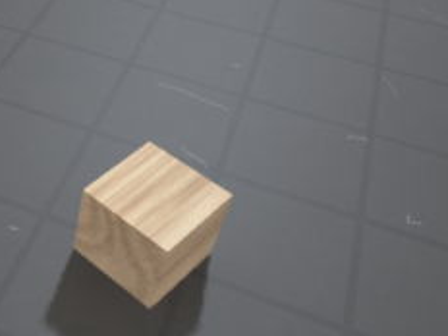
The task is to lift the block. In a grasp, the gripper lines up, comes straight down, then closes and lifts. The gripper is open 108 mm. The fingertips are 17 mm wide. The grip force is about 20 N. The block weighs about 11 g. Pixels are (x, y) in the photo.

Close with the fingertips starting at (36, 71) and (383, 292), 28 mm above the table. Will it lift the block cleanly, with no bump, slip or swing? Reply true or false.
false
